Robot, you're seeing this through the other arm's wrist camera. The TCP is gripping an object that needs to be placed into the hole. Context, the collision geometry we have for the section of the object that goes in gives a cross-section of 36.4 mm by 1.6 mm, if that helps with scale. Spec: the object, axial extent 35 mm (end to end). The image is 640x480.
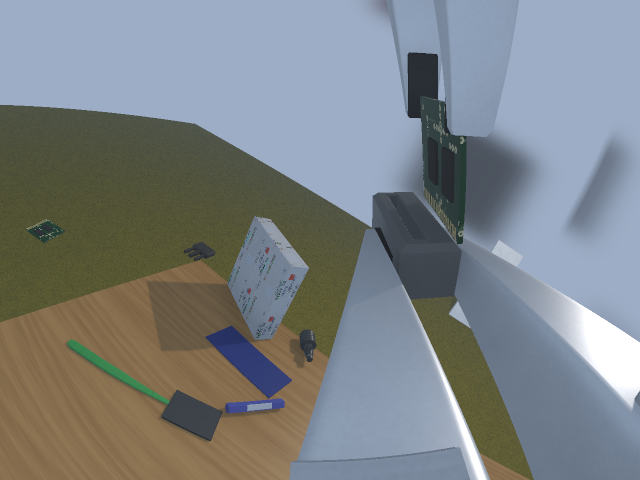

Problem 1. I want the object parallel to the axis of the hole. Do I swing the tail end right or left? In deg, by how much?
4 degrees right

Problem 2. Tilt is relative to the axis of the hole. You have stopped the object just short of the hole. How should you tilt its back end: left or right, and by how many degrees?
Right, 4°

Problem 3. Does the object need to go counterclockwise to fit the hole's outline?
Yes

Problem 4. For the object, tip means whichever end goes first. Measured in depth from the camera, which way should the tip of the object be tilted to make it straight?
Toward the camera

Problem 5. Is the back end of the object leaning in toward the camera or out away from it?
toward
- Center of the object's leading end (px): [440, 216]
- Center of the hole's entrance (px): [404, 212]
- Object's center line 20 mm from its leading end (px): [440, 152]
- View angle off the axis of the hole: 70 degrees
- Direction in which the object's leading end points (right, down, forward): [0.12, 0.88, 0.45]
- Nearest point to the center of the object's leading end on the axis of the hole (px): [404, 210]
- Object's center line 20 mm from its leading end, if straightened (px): [445, 151]
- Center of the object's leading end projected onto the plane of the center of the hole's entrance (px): [440, 218]
